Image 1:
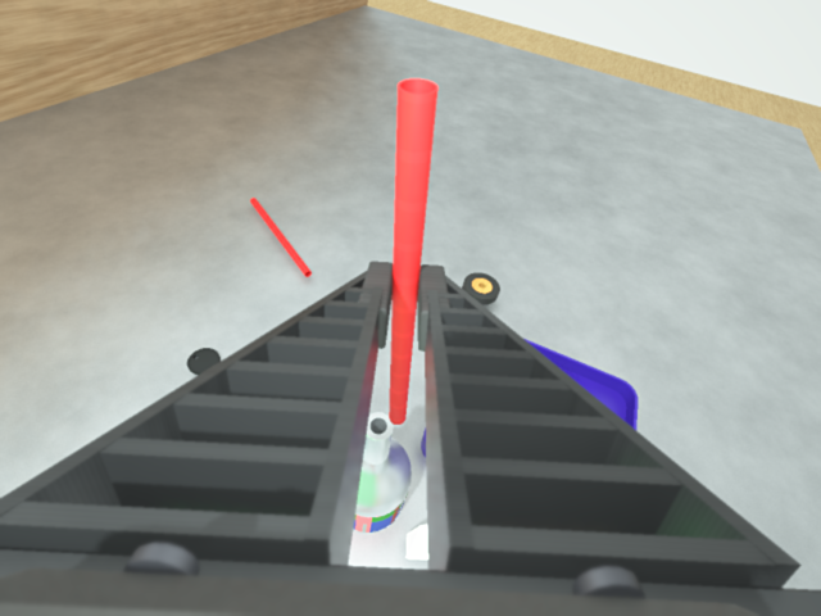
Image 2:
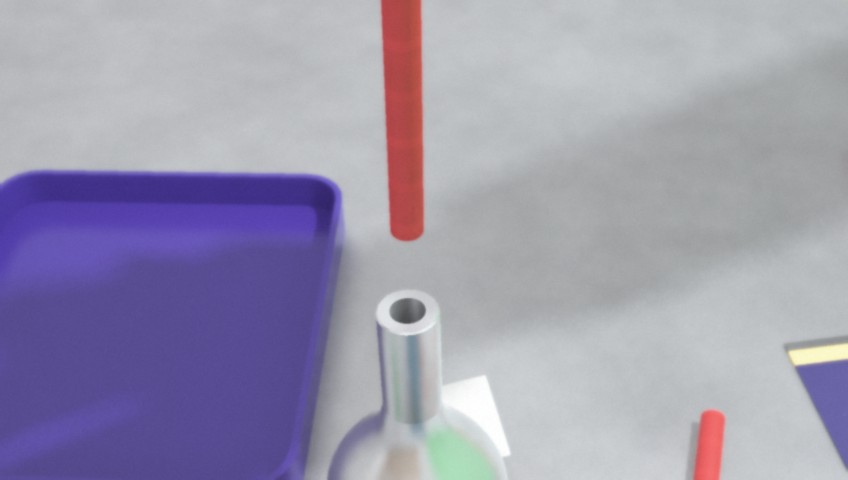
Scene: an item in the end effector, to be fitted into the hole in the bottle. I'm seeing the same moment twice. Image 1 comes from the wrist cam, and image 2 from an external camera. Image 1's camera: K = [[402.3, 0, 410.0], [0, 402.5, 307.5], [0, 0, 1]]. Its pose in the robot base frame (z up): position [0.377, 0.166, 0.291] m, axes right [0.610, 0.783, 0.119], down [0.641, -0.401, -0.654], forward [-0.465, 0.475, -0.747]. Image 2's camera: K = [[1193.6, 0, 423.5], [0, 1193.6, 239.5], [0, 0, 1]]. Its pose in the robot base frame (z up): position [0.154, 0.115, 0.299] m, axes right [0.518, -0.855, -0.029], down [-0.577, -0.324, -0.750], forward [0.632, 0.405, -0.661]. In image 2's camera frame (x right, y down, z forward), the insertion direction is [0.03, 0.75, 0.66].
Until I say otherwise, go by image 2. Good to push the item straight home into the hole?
No. Swing the item's rear end 4 degrees further from the camera, pivoting on its tip. Shift the item 0.8 mm to the left and 8.2 mm nearer to the camera. Then slide it straight in.

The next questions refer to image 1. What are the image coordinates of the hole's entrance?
(378, 425)

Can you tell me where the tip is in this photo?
(397, 417)

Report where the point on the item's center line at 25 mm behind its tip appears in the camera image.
(399, 388)

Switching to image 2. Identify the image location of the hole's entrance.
(407, 310)

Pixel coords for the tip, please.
(407, 229)

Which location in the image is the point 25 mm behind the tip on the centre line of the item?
(404, 143)

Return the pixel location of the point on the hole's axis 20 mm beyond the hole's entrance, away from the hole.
(404, 245)

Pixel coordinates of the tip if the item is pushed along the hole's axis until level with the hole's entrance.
(409, 285)

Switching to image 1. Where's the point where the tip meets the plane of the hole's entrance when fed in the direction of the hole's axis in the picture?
(394, 433)
